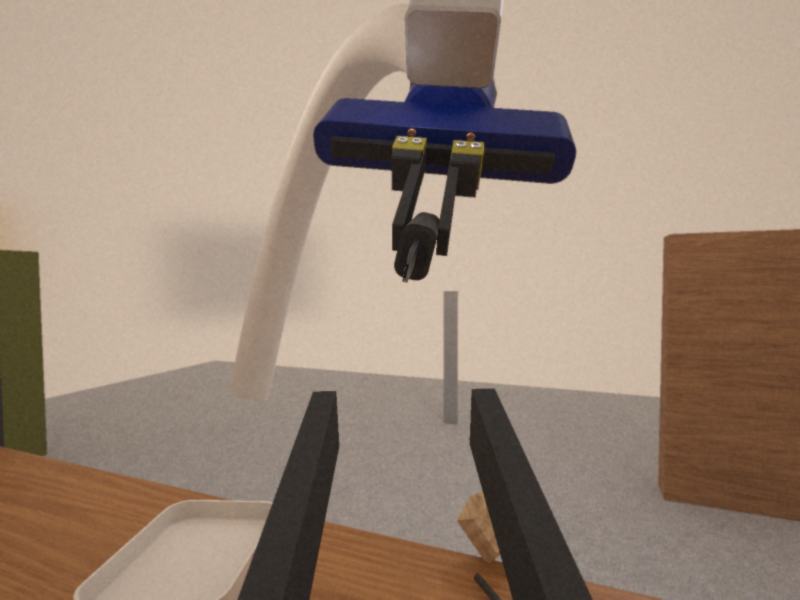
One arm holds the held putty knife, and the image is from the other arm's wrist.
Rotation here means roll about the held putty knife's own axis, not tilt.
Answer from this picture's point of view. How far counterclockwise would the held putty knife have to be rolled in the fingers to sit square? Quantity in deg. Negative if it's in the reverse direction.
+8

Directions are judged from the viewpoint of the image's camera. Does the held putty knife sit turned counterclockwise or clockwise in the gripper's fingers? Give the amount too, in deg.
clockwise, 8°
